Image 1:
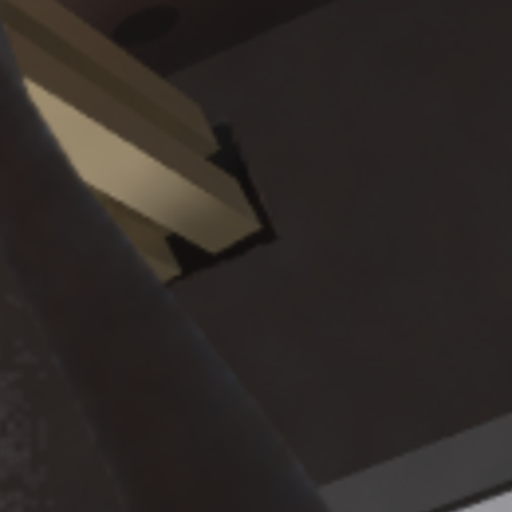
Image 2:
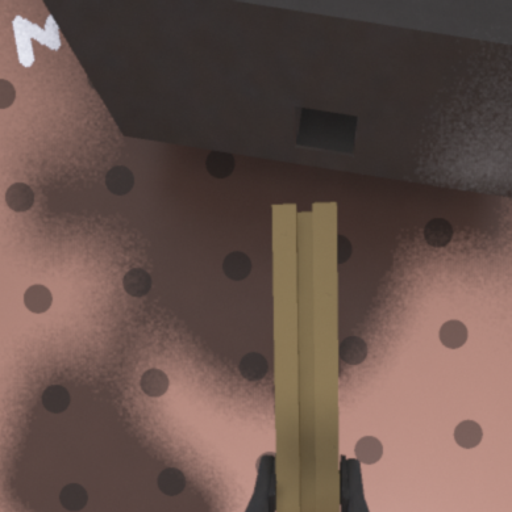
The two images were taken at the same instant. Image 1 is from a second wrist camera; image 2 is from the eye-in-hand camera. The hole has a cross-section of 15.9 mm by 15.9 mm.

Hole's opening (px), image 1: (188, 203)
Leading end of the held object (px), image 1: (166, 200)
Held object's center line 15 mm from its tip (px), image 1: (106, 164)
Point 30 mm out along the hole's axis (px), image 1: (122, 116)
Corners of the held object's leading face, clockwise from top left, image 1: (79, 175), (197, 104), (261, 227), (135, 298)
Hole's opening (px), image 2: (324, 132)
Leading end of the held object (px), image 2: (306, 218)
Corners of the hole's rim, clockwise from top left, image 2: (293, 107), (357, 117), (352, 155), (296, 146)
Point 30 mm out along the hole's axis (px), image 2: (306, 247)
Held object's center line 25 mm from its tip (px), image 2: (307, 320)
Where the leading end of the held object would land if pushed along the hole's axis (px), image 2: (323, 108)
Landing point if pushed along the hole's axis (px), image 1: (222, 271)
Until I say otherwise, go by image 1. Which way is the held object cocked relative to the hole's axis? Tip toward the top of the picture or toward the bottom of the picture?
Up
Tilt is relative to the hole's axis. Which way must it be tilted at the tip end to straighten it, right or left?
left
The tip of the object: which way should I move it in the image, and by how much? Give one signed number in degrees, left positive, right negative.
9°
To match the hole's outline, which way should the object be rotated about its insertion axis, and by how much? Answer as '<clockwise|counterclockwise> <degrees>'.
clockwise 3
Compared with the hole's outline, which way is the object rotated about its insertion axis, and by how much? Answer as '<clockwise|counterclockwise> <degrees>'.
counterclockwise 3
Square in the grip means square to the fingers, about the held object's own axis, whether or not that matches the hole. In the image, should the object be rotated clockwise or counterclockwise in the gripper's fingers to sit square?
clockwise
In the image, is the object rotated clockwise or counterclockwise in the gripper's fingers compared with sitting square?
counterclockwise
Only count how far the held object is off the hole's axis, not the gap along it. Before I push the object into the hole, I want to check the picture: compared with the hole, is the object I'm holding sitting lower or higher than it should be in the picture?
lower
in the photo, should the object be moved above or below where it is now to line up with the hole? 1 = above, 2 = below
1
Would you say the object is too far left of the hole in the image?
No
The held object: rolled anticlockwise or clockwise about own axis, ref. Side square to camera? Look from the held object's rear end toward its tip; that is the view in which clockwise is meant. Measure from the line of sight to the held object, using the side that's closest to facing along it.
Clockwise
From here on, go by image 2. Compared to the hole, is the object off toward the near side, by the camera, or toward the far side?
Toward the near side, 9.2 mm.
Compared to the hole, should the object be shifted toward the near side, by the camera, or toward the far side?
Toward the far side, 9.2 mm.
